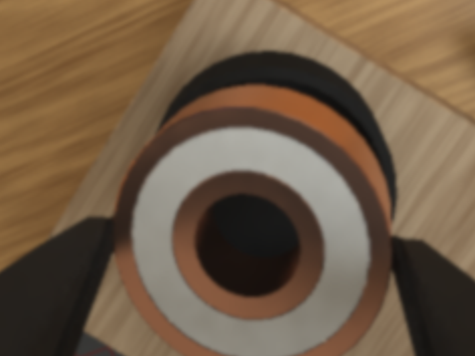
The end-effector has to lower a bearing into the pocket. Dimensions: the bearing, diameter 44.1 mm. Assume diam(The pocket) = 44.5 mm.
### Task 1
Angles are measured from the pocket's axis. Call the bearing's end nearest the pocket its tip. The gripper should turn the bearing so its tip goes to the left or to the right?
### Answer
So the tip goes to the left.
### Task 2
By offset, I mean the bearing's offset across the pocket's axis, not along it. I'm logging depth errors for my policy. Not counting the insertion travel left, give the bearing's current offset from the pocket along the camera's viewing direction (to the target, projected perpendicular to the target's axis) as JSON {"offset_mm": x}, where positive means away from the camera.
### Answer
{"offset_mm": -2.9}
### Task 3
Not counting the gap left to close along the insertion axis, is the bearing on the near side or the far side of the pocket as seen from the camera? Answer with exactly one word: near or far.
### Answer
near
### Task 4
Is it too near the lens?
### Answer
Yes
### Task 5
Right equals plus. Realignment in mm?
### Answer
1.4 mm
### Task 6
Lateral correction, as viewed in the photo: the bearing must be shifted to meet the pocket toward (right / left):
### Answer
Right
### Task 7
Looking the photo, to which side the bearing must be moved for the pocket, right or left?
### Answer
Right
